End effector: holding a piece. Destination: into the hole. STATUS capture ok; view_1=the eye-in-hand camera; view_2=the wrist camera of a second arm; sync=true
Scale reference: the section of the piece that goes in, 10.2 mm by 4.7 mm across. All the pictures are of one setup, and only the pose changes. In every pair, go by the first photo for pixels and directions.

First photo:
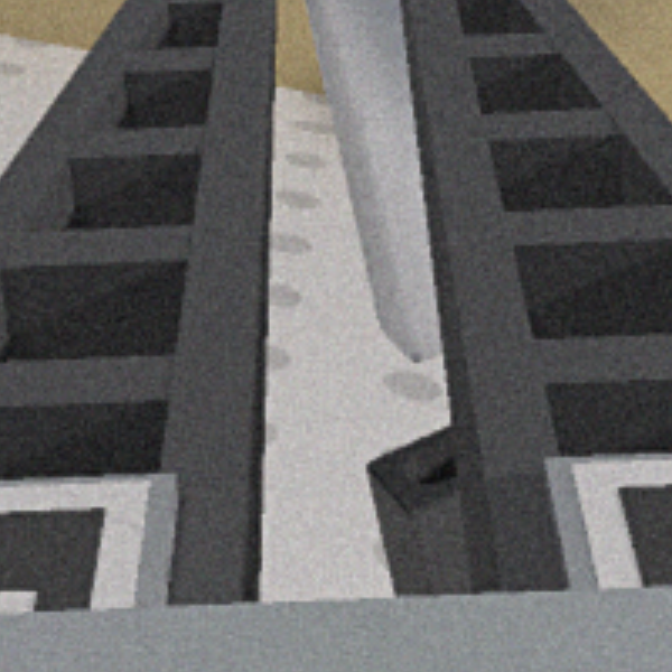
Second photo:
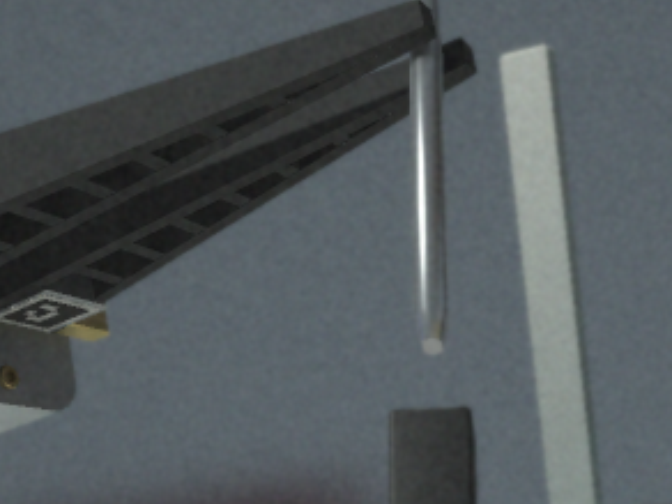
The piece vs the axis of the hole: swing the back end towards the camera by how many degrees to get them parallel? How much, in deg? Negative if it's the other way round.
0
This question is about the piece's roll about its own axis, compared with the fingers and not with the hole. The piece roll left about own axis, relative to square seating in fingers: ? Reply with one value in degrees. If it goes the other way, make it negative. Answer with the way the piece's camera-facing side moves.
-23
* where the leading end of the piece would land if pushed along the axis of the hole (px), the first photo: [458, 454]

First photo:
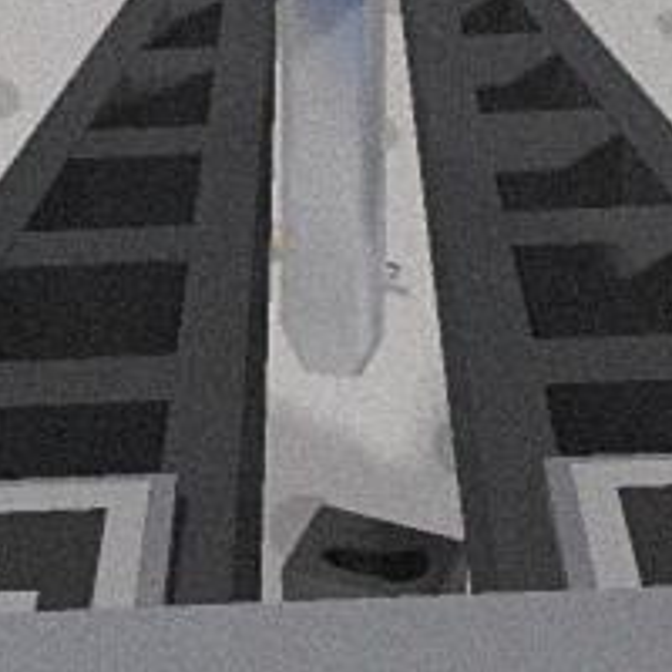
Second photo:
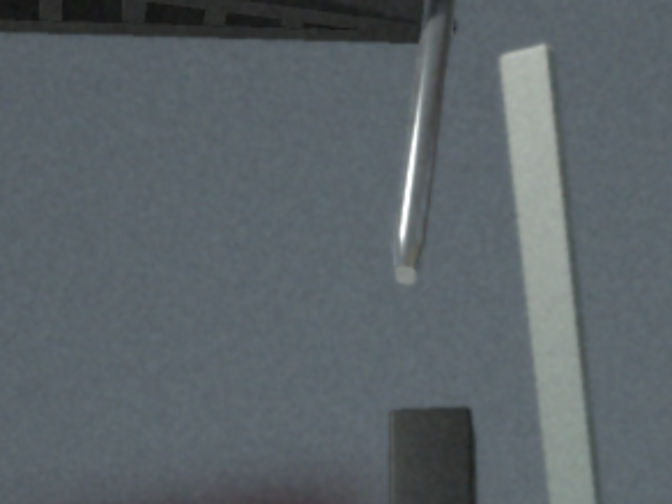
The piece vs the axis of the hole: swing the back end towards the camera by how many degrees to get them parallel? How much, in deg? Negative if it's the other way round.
+7
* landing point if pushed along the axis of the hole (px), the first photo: [340, 574]

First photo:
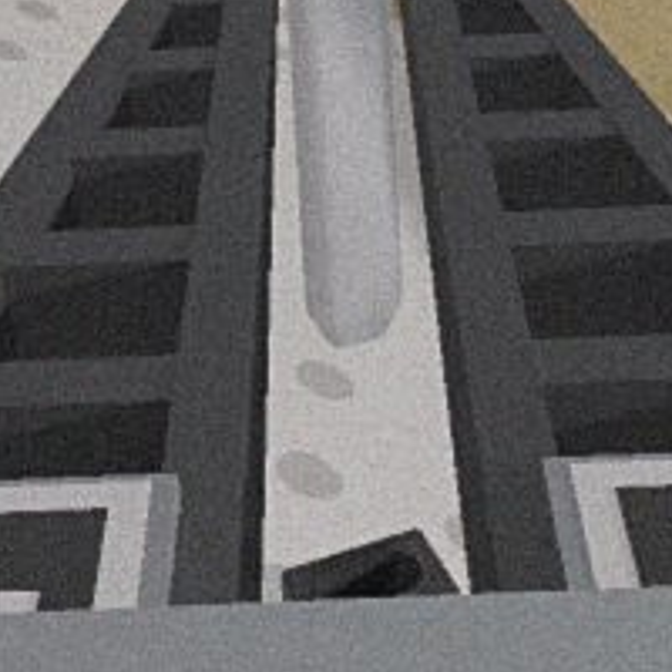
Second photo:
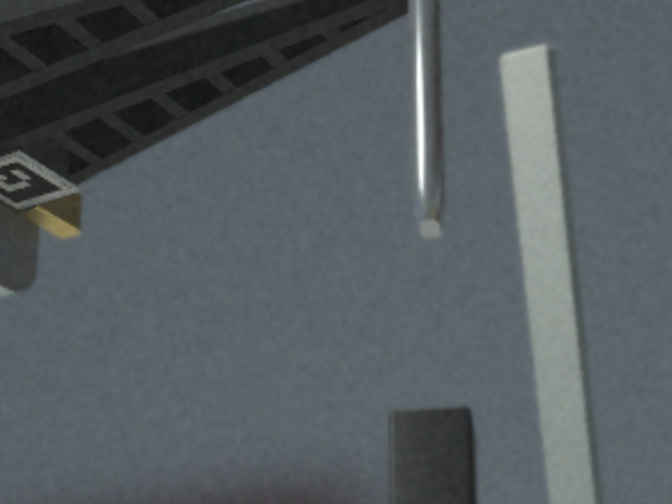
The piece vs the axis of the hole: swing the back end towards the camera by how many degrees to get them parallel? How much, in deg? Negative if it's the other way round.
0
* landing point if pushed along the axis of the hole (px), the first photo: [369, 580]

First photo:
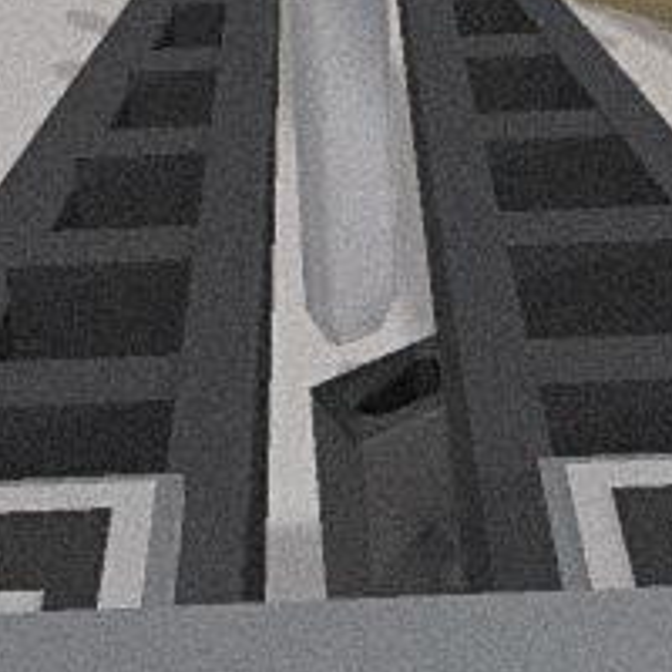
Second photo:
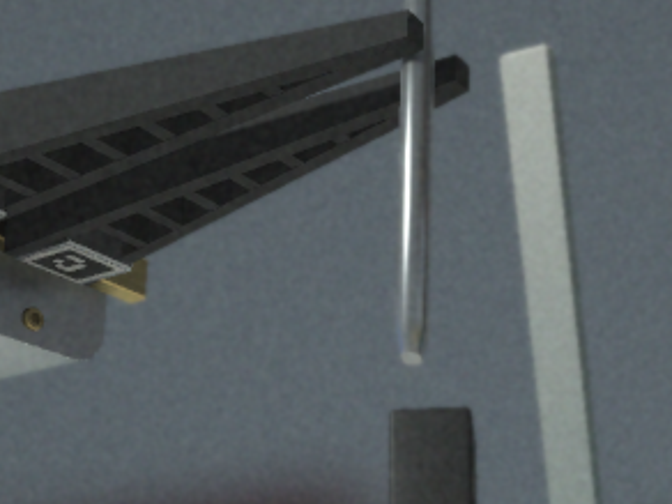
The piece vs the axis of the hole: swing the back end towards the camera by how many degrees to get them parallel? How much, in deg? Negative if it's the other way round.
+3
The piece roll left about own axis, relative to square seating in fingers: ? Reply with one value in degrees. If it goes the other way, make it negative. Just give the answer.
-28
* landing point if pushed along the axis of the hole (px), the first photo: [360, 431]
